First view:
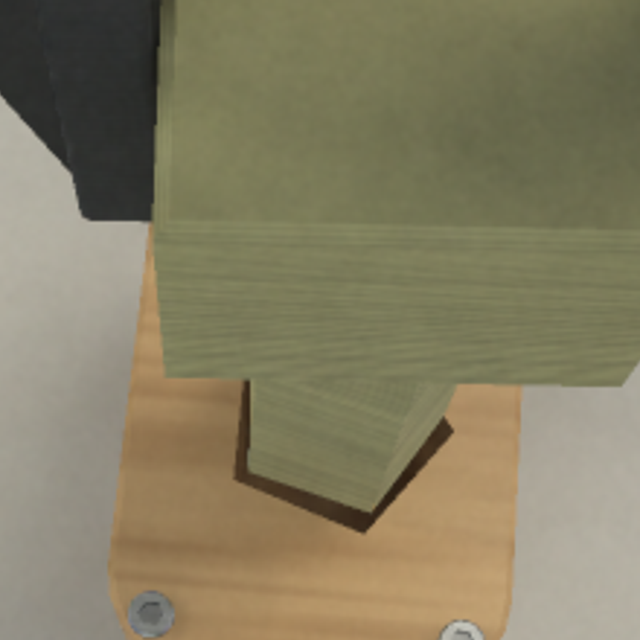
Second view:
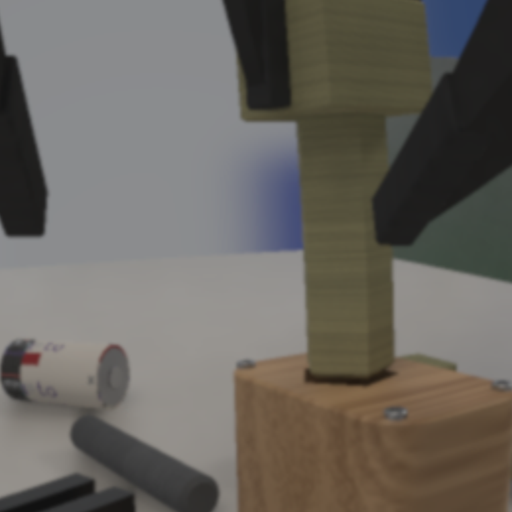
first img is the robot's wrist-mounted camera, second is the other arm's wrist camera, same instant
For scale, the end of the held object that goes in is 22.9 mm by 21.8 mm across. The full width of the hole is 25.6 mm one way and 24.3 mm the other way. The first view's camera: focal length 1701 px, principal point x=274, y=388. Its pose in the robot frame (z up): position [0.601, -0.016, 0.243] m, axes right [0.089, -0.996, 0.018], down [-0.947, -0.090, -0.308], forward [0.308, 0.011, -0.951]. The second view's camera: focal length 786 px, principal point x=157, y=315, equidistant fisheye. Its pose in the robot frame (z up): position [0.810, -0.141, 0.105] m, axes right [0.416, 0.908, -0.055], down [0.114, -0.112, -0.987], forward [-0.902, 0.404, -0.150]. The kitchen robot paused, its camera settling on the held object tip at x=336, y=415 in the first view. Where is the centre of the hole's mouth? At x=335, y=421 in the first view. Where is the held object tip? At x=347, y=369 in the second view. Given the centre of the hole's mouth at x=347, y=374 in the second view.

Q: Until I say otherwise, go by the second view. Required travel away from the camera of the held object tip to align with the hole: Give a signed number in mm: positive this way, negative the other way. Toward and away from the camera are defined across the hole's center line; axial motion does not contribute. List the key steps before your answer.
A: The second view: leading end at x=347, y=369, hole at x=347, y=374
The first view: leading end at x=336, y=415, hole at x=335, y=421
Let g be the gap along the axis, d the offset away from the second view's camera, and s the offset to the right in the second view
s ≈ 0.2 mm
In the second view it looks 1.3 mm out along the axis: 0.97 g + 0.23 d = 1.3
In the first view it looks 0.6 mm out along the axis: 0.29 g - 0.8 d + 0.52 s = 0.6
Solving: g = 1.4 mm, d = -0.1 mm
=> 0.1
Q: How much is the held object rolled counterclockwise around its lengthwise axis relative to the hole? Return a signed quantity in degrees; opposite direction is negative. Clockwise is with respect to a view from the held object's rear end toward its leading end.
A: 4
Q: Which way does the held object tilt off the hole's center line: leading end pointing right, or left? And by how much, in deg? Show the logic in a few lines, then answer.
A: Leading end at x=347, y=369
50 mm back along its center line: x=340, y=167
If it were straight, that would be at x=342, y=167
The difference has a component of 2.3 px left
At about 4.08 px/mm, that's 2.3 / 4.08 = 0.6 mm
Its rear end leans asin(0.6 / 50) = 1° that way, so its leading end points right
=> 1° right
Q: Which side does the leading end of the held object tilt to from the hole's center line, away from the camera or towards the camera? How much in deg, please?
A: 0°
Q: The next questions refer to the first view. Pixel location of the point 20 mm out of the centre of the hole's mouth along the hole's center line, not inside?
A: x=346, y=364
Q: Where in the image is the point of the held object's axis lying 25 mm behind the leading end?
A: x=353, y=341
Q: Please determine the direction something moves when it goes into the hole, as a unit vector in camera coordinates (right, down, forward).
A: [-0.02, 0.31, 0.95]
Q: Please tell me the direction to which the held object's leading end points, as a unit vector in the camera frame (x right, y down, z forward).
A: [-0.03, 0.31, 0.95]
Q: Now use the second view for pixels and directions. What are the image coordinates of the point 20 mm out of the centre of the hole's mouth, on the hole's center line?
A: x=346, y=295
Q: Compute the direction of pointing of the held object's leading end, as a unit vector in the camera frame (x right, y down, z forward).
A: [0.07, 0.99, 0.16]
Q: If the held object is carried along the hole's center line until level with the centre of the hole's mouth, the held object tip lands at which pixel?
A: x=347, y=374
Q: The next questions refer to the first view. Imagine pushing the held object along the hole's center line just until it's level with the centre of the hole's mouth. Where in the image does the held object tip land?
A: x=335, y=419
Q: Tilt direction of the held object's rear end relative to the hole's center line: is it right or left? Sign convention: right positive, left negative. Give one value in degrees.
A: 1
